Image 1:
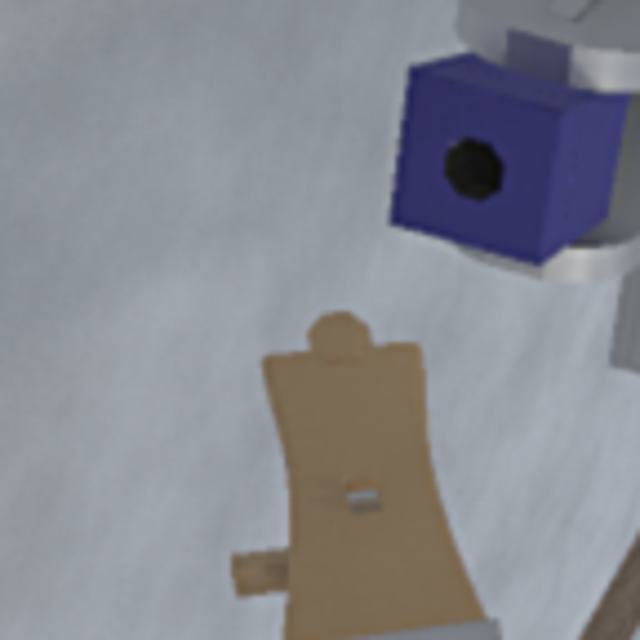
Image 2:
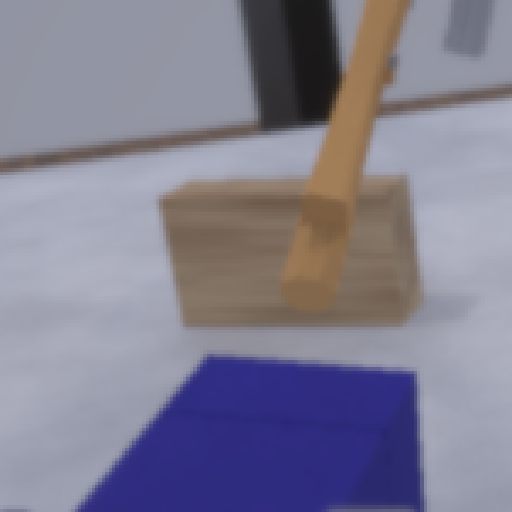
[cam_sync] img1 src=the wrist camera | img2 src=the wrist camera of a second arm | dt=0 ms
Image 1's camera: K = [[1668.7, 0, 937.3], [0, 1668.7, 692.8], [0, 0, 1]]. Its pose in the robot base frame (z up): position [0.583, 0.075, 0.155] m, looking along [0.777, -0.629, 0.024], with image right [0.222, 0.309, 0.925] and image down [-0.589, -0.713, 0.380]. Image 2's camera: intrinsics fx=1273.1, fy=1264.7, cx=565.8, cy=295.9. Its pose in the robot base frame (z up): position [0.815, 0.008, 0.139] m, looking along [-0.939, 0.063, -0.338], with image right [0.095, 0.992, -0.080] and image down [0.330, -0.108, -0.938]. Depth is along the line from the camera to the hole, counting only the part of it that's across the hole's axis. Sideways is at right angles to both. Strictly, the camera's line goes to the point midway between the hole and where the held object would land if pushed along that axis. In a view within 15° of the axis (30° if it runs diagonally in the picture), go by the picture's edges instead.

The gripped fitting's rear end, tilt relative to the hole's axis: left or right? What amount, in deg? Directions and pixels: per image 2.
left, 16°
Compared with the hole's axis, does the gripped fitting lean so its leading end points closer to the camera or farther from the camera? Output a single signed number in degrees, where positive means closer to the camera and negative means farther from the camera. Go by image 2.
-18
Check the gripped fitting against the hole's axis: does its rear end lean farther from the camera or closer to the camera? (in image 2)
closer
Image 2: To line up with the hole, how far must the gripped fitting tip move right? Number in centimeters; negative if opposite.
0.83
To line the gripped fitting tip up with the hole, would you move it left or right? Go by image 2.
right
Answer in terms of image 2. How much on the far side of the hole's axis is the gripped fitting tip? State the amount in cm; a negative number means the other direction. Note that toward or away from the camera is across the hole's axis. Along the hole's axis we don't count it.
0.76
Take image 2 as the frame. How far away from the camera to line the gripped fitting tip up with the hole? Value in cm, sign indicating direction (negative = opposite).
-0.76
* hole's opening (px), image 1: [474, 169]
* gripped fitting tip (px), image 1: [340, 339]
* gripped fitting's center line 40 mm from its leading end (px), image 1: [376, 566]
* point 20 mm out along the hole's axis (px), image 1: [406, 201]
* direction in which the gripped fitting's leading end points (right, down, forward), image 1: [-0.34, -0.54, 0.77]
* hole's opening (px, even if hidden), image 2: [322, 450]
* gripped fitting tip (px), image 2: [306, 295]
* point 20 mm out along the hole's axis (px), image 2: [396, 326]
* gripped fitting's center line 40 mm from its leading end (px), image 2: [379, 29]
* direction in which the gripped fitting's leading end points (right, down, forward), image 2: [-0.08, 0.77, -0.64]
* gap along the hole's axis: 2.79 cm
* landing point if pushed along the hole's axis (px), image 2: [182, 456]
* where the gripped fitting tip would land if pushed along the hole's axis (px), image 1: [441, 275]
